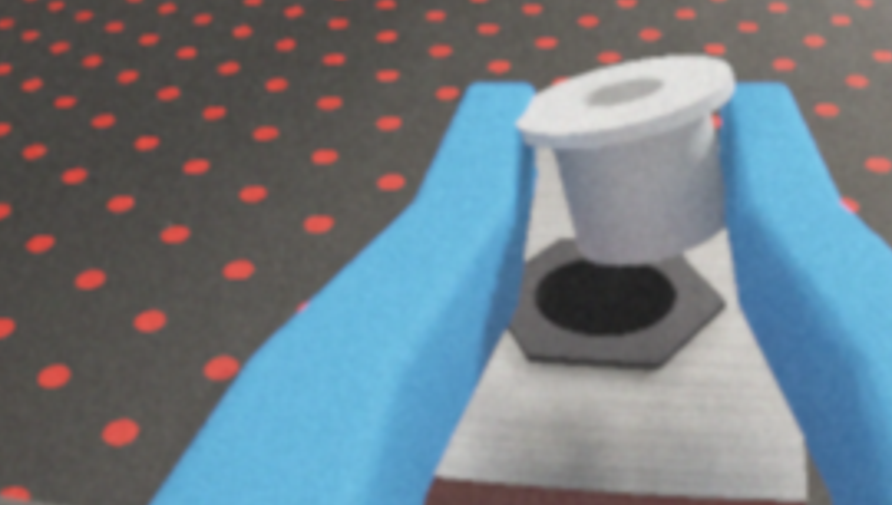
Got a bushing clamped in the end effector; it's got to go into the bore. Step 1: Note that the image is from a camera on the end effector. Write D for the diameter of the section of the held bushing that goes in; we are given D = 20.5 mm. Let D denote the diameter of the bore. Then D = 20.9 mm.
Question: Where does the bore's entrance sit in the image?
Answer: [605, 294]
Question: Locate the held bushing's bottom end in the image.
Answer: [653, 228]
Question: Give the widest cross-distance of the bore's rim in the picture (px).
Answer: 143 px
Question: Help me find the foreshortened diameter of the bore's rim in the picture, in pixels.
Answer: 81 px
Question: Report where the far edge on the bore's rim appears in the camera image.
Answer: [606, 256]
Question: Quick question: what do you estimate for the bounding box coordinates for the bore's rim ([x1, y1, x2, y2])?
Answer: [533, 256, 676, 337]
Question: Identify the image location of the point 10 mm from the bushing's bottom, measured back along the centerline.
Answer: [637, 157]
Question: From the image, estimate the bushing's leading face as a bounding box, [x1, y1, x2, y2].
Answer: [577, 195, 730, 264]
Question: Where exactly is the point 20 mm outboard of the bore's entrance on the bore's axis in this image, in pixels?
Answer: [604, 174]
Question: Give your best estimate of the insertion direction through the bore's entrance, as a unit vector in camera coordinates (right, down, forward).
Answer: [0.00, 0.93, 0.38]
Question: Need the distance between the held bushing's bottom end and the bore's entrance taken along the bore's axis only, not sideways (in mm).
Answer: 16.7 mm
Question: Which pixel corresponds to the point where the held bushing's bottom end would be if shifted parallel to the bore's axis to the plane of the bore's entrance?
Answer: [651, 330]
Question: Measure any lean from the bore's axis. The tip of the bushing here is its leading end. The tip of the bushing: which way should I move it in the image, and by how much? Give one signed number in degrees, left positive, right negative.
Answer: 13°
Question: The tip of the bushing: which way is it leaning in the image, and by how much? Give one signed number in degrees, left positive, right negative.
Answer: -13°
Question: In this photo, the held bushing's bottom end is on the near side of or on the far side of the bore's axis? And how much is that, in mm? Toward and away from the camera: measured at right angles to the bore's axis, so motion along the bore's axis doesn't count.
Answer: Near side, 8.8 mm
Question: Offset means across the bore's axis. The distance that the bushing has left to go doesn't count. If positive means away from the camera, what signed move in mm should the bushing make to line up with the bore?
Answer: +8.8 mm
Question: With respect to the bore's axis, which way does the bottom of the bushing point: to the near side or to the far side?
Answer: Near side
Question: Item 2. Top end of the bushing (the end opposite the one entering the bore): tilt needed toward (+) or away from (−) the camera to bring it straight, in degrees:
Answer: 8°
